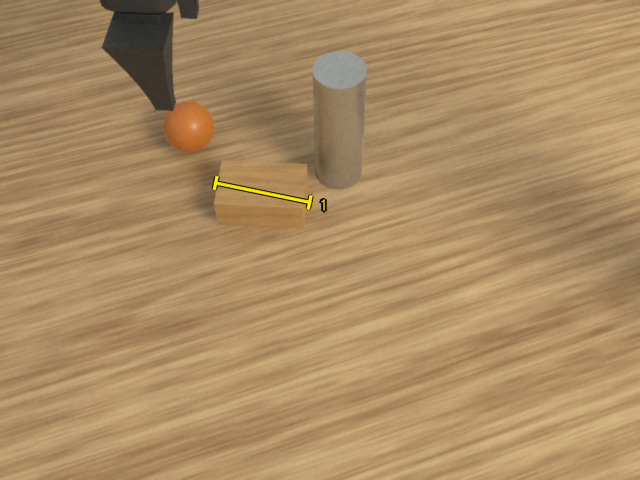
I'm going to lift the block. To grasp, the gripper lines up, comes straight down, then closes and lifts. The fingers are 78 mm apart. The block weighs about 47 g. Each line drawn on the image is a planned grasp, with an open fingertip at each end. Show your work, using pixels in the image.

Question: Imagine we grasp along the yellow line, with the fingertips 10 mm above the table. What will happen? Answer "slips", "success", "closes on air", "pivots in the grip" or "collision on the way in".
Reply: Open fingertips: (215, 182) and (309, 202)
Way in: clear.
The fingers overlap it by 16 mm from their tips.
Width at the pads: 70 mm
Once gripped, the pads press on it about 10° from head-on.
Weight: about 47 g
Center of mass: (262, 194), 4 mm horizontally from the middle of where it's gripped
The pads can hold that.
Answer: success
